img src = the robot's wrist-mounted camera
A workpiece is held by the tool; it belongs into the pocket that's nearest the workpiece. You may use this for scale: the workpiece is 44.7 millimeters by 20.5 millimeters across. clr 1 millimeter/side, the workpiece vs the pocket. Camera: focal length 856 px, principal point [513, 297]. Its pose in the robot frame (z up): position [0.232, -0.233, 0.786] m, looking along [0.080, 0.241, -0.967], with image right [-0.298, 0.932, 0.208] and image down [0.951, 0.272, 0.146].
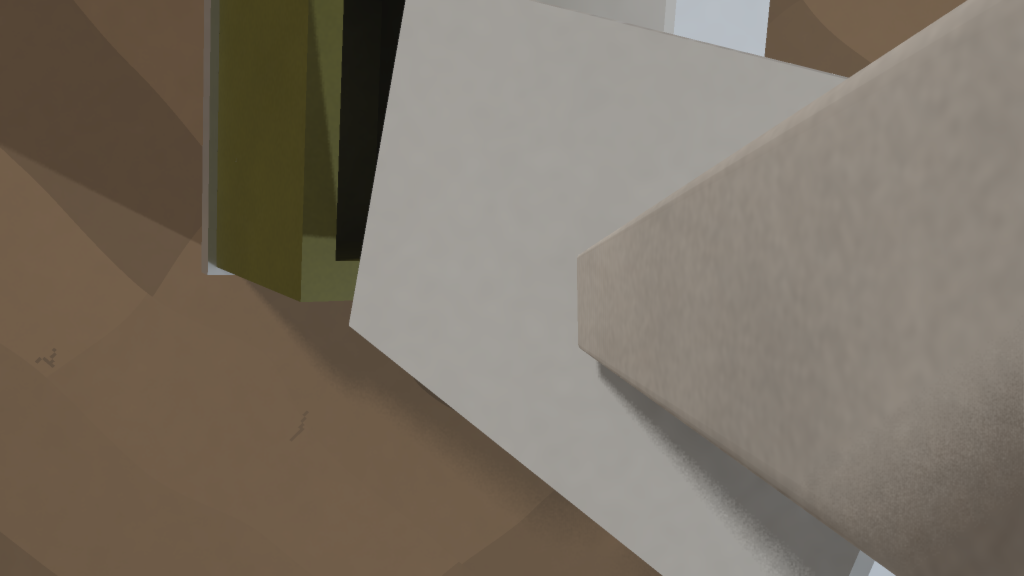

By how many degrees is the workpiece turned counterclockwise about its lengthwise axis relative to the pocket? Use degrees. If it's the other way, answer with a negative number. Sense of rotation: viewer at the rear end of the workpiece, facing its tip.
0
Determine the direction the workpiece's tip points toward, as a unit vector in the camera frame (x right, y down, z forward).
[-0.64, -0.39, 0.66]
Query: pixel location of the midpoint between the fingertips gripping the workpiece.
[720, 297]
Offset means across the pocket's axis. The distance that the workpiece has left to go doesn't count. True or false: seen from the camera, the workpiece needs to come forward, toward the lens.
False
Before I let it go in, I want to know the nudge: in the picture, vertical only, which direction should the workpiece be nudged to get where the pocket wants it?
Up
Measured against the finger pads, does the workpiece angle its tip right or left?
Left
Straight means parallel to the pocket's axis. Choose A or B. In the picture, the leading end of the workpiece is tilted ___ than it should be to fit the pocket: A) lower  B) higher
B
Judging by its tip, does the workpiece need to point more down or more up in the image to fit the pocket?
down
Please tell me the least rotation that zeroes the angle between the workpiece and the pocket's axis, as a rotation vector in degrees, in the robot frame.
[12, -11, 6]
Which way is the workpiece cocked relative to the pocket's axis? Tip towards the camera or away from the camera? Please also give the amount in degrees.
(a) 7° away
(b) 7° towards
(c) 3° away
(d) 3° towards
b
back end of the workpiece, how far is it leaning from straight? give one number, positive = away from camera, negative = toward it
+7°
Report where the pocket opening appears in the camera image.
[407, 113]
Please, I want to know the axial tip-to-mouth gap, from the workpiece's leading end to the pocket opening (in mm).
23.1 mm
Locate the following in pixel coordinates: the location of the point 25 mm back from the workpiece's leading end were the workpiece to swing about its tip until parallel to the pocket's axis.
[552, 165]
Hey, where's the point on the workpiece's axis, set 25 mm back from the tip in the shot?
[569, 225]
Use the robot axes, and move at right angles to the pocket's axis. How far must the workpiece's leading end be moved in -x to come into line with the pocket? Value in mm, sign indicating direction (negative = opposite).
8.9
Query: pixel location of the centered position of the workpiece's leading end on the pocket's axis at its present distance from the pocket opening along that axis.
[486, 108]
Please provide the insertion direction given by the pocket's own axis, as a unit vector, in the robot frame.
[0.09, -0.37, -0.93]
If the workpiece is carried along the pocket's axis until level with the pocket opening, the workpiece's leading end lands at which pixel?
[365, 159]
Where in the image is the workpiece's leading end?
[438, 161]
